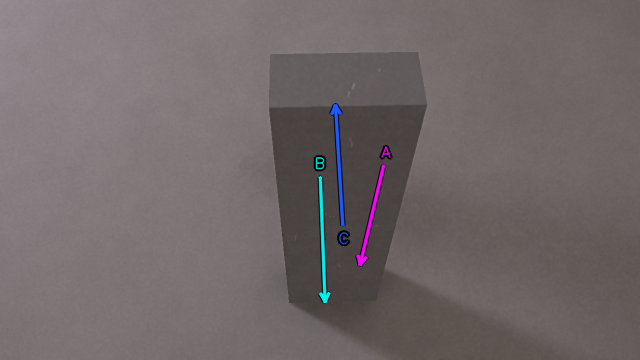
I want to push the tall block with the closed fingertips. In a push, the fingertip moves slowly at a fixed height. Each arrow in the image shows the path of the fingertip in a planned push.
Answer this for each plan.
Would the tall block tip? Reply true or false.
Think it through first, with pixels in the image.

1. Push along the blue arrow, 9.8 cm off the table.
Center of mass: [336, 209]
Path: [342, 224] to [335, 105]
The push is 9.8 cm up, and the edge of the base is 0.8 cm past the center of mass.
Tipping takes table friction over about 0.1, and most tables have more.
Answer: true
